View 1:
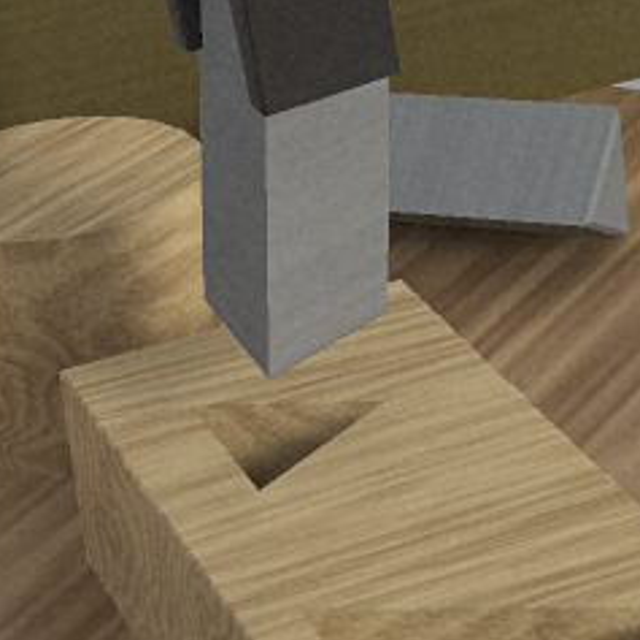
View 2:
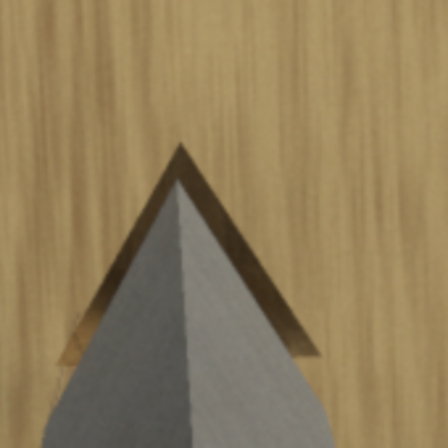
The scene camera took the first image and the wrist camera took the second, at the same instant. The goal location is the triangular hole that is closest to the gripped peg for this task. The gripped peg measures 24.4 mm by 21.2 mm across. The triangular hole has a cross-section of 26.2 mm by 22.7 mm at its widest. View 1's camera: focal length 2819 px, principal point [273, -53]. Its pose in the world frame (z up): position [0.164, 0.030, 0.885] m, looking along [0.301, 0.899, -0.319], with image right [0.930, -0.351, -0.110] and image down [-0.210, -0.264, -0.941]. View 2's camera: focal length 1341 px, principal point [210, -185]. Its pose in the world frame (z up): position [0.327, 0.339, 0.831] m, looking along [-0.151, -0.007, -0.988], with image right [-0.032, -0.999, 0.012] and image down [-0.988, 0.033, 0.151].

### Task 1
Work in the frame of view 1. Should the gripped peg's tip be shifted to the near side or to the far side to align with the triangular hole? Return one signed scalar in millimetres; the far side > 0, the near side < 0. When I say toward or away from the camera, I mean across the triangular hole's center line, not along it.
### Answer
-1.0

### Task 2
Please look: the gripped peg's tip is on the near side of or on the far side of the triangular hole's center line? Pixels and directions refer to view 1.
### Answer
far side

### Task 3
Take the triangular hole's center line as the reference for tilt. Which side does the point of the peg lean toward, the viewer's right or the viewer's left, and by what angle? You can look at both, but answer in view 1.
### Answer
The viewer's left, 5.7°

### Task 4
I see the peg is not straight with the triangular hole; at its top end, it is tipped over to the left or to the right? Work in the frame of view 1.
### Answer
It is tipped to the right.
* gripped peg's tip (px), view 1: [286, 335]
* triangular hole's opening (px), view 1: [278, 431]
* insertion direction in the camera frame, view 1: [0.11, 0.94, 0.32]
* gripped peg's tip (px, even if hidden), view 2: [182, 334]
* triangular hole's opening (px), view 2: [186, 289]
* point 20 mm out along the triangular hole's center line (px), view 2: [184, 410]
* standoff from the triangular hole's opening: 13.1 mm
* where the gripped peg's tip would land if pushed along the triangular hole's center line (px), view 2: [183, 262]
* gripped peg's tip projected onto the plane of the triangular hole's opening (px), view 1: [297, 425]

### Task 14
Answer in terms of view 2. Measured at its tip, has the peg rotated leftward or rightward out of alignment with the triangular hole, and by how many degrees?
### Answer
Leftward, 1.8°

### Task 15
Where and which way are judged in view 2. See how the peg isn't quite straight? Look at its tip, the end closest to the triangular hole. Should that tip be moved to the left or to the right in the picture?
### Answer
Right
